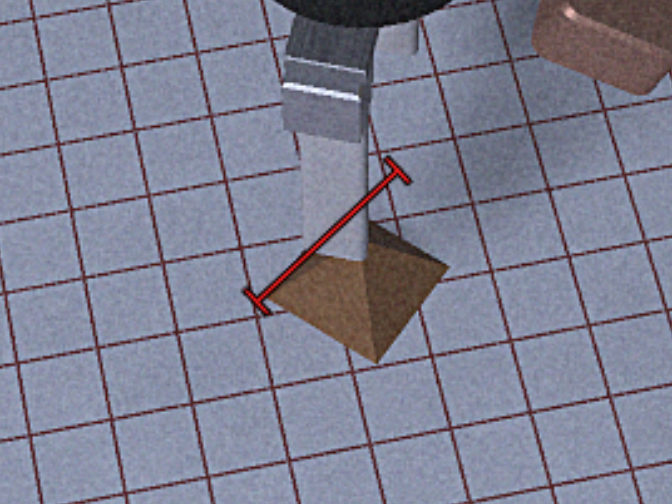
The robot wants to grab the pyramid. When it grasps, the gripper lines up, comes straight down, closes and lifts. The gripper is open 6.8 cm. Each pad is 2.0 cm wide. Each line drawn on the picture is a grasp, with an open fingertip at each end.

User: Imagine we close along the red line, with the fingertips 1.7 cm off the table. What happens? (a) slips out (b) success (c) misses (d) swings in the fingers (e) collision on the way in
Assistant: a
